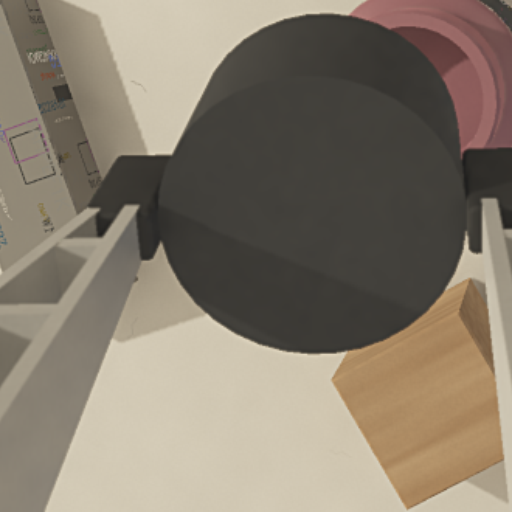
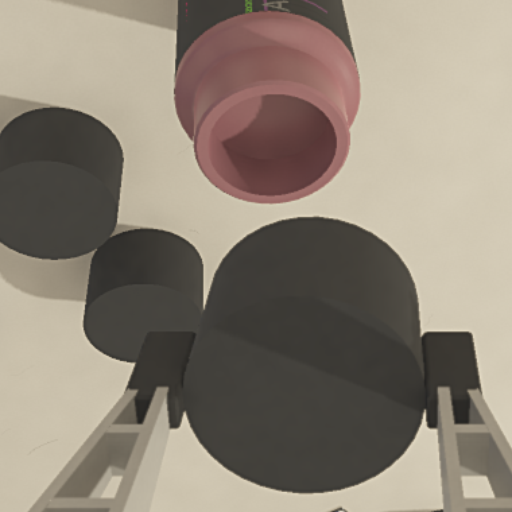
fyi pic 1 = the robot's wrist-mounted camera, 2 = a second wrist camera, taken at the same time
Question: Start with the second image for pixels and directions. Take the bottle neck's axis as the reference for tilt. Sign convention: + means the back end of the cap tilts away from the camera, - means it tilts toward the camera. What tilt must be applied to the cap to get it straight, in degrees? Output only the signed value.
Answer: +15

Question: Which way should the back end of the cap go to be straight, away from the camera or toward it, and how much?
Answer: Away from the camera, 15 degrees.

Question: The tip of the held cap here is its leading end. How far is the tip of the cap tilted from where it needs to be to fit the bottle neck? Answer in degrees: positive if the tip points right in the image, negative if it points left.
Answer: +7°

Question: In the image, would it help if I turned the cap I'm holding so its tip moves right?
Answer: No

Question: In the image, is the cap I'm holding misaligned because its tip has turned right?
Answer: Yes

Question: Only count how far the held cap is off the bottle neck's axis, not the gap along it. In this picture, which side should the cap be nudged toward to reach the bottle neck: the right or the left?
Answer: It should be nudged toward the left.
